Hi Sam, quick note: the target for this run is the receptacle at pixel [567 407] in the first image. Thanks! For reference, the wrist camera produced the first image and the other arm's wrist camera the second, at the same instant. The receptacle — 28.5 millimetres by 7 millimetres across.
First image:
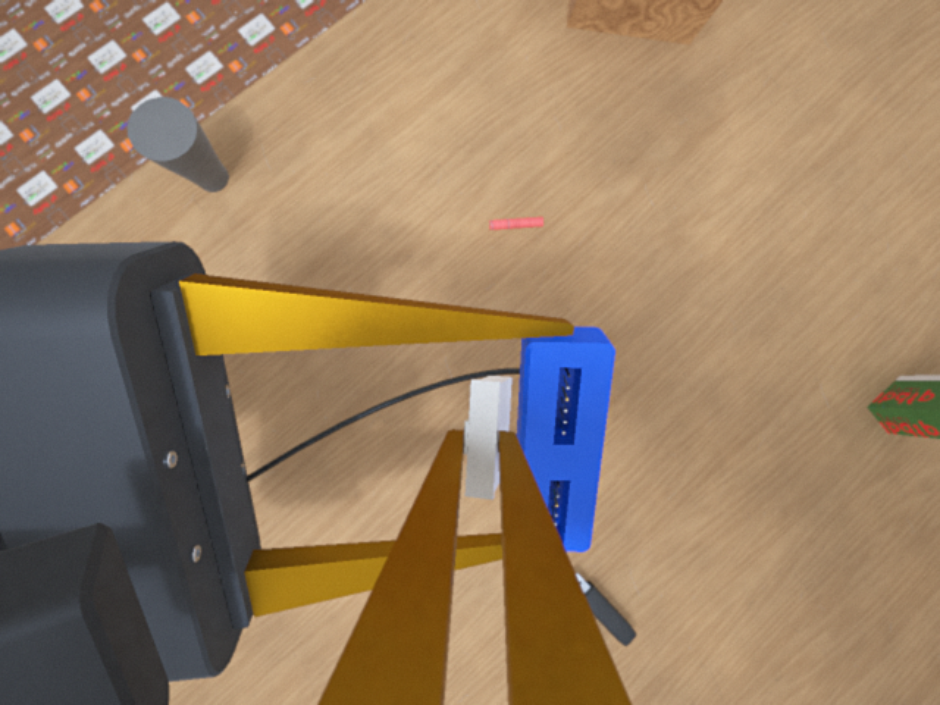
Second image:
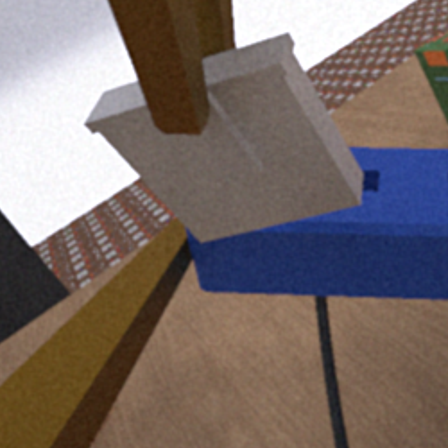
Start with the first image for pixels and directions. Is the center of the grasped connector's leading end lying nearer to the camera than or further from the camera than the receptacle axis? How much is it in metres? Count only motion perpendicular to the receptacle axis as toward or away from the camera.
Nearer, 0.005 m
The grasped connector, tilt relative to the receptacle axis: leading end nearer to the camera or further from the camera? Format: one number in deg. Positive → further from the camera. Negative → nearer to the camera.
22
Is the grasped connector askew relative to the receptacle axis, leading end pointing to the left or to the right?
Right
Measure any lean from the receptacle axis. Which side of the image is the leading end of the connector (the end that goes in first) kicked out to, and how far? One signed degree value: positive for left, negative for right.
-6°
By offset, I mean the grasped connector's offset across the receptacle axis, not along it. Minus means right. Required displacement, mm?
-22 mm
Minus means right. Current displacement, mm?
22 mm
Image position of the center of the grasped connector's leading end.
[498, 421]
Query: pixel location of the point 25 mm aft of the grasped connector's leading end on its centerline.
[484, 437]
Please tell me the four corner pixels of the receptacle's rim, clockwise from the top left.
[559, 367], [582, 367], [574, 445], [553, 444]
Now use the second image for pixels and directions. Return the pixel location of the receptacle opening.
[309, 179]
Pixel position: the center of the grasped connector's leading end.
[282, 209]
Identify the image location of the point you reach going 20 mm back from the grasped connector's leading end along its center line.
[217, 121]
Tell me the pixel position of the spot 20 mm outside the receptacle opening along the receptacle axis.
[301, 92]
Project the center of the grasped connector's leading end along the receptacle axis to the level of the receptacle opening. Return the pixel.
[288, 257]
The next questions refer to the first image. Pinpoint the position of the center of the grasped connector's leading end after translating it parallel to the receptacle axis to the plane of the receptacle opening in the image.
[497, 405]
